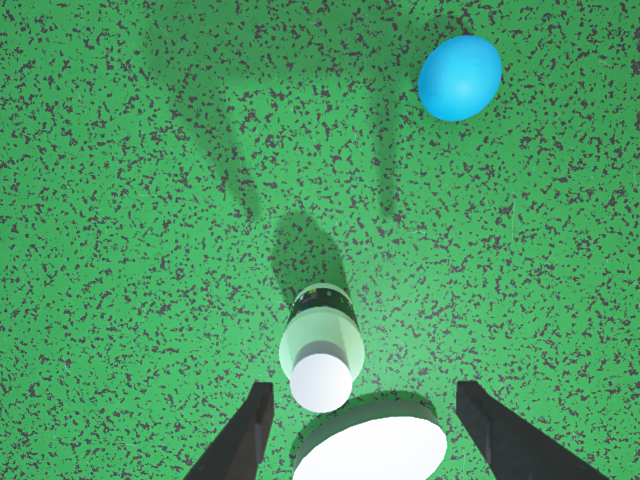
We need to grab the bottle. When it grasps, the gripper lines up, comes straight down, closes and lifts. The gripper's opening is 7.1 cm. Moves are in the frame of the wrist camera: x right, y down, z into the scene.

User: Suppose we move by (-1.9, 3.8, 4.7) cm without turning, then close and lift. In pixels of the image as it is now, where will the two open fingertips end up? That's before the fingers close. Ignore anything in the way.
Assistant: (252, 423) and (382, 422)

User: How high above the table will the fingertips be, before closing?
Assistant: 7.1 cm

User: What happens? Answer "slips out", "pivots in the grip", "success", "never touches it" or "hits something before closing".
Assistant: never touches it

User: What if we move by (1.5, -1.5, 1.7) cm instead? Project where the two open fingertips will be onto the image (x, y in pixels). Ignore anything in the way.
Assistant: (313, 346) and (473, 344)

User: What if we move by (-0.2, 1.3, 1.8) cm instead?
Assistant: (276, 408) and (434, 407)

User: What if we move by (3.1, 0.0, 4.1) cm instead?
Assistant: (343, 358) and (479, 357)

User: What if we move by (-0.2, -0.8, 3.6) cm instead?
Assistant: (281, 347) and (421, 345)
